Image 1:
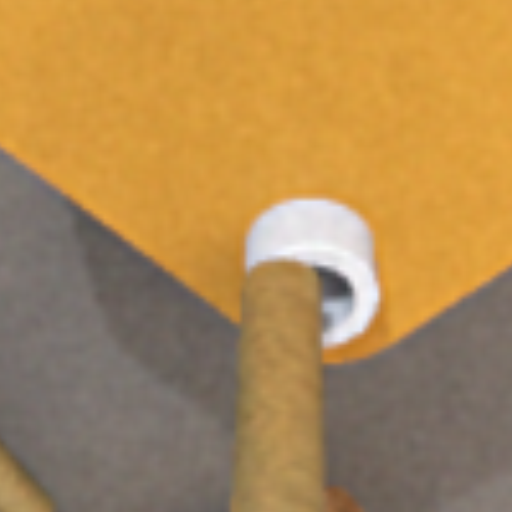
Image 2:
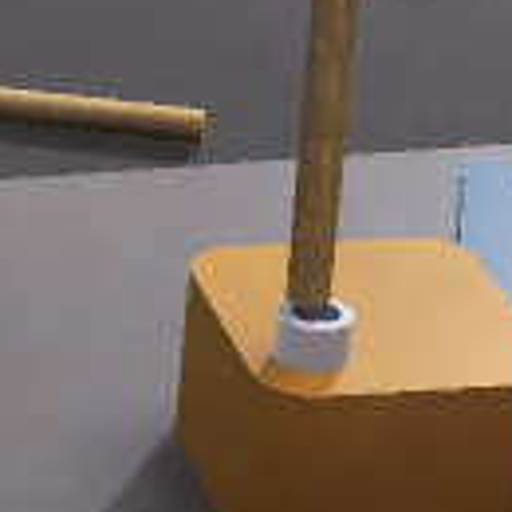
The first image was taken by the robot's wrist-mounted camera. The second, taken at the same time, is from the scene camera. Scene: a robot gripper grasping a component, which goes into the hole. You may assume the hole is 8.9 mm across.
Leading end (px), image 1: [282, 288]
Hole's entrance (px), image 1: [311, 299]
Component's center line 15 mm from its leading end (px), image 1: [280, 389]
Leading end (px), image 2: [308, 296]
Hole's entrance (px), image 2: [315, 312]
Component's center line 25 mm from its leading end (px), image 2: [320, 163]
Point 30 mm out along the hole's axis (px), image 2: [334, 151]
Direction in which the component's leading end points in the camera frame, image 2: [0.00, 0.84, 0.54]
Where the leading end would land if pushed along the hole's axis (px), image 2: [307, 303]
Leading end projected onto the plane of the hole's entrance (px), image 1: [282, 281]
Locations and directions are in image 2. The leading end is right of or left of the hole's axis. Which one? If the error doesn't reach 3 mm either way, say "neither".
neither
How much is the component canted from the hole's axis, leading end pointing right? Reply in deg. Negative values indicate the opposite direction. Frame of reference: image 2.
1
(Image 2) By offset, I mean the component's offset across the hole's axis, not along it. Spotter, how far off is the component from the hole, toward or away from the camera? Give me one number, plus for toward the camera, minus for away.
-3.3 mm
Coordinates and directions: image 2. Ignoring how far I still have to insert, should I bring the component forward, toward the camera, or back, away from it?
I should bring it forward.
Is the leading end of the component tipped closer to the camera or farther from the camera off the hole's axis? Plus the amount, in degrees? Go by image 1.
1° closer
